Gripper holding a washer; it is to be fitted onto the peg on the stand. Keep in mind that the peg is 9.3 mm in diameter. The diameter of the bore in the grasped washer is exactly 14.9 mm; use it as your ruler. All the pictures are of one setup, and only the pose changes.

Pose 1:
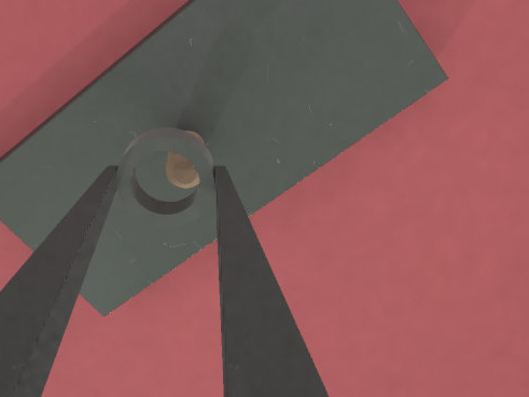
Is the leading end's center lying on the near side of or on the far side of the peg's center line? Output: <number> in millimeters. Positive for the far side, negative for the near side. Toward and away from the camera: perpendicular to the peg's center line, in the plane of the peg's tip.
-2.4

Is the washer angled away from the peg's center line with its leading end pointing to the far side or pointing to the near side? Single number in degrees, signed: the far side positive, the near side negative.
1
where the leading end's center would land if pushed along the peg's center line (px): [169, 162]
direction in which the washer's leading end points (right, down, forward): [0.04, -0.35, 0.94]

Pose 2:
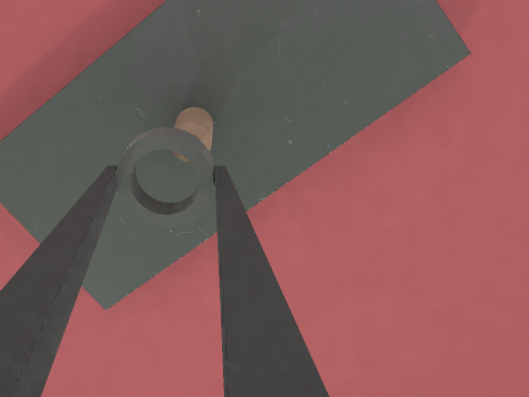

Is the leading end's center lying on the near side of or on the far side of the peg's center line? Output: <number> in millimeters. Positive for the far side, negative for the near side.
6.9
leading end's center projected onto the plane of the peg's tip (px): [169, 170]
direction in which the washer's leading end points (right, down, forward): [0.08, -0.31, 0.95]

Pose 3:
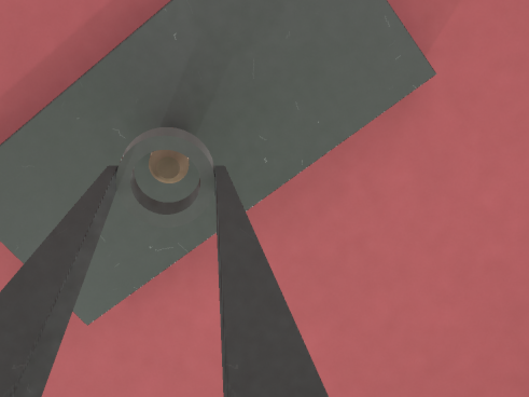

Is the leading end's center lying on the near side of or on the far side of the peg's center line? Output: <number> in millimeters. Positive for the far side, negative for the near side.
0.0

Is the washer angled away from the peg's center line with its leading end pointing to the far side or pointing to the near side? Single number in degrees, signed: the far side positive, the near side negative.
0
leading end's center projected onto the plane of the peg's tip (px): [168, 167]
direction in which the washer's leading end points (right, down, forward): [0.00, -0.32, 0.95]

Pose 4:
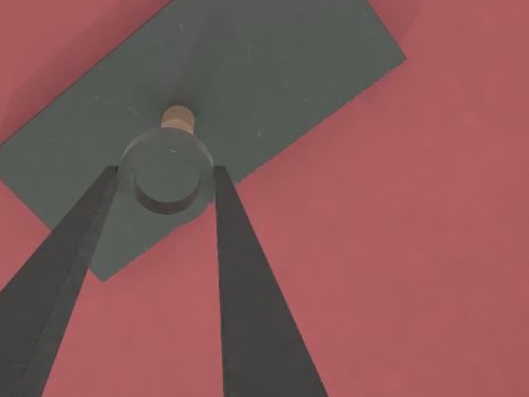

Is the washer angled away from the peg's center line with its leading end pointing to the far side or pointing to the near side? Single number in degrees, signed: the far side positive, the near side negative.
0
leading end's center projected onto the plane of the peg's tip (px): [173, 137]
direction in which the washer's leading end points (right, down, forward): [0.00, -0.32, 0.95]

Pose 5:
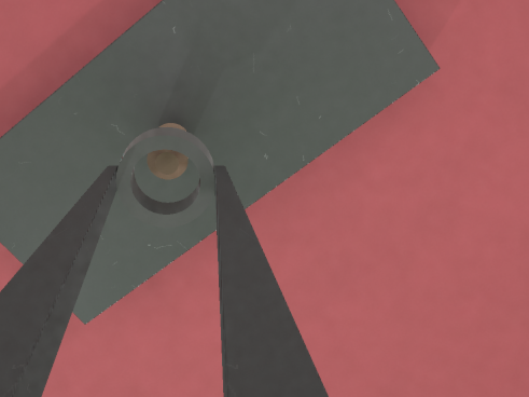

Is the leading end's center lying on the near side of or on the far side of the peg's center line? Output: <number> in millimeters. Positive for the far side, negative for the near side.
1.7

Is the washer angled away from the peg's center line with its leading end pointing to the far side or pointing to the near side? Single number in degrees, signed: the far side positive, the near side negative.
0
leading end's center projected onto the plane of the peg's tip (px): [167, 170]
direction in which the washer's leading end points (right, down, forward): [0.00, -0.31, 0.95]

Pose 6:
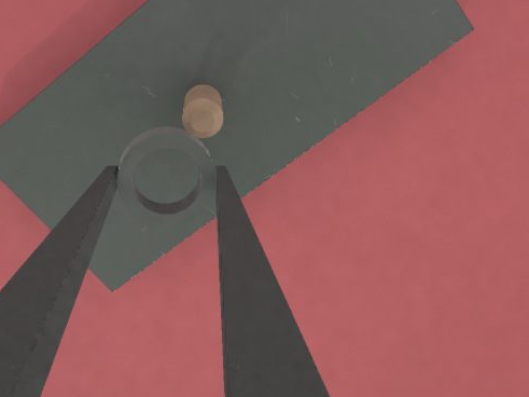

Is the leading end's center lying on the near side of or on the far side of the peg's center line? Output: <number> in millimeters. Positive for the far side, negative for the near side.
12.0

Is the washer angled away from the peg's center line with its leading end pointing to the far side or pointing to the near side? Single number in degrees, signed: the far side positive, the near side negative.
4
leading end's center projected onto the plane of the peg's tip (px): [167, 167]
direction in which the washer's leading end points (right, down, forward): [-0.10, -0.27, 0.96]
